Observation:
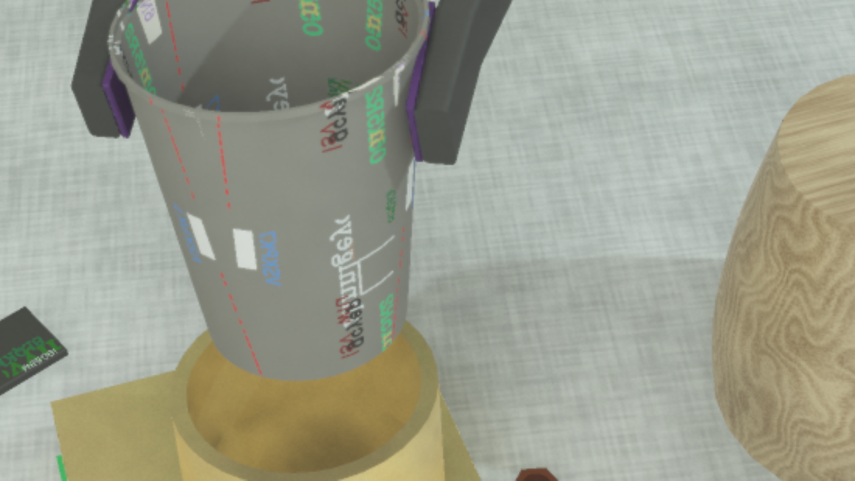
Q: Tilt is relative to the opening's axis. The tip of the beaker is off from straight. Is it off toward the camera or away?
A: toward
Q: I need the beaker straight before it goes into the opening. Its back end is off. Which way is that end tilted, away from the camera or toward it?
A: Away from the camera.
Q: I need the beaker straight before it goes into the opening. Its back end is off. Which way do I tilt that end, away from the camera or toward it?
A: Toward the camera.
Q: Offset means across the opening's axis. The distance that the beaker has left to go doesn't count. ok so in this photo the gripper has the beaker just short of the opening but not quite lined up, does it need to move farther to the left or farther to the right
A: farther to the left
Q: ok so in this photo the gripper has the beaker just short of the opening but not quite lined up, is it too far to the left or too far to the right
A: too far to the right
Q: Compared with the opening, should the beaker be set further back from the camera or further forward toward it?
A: Further forward
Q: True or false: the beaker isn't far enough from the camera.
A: False
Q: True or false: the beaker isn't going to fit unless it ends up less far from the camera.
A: True
